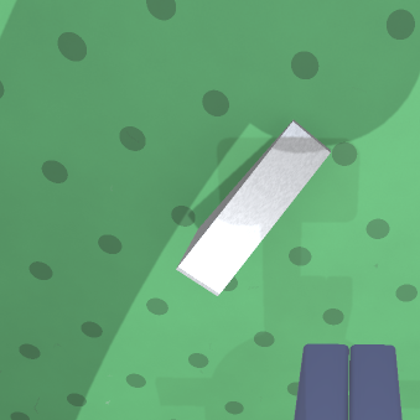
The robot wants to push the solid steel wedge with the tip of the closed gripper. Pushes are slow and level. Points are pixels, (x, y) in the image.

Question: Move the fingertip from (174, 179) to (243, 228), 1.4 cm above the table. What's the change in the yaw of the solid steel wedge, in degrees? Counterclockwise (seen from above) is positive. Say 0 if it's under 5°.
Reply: 32
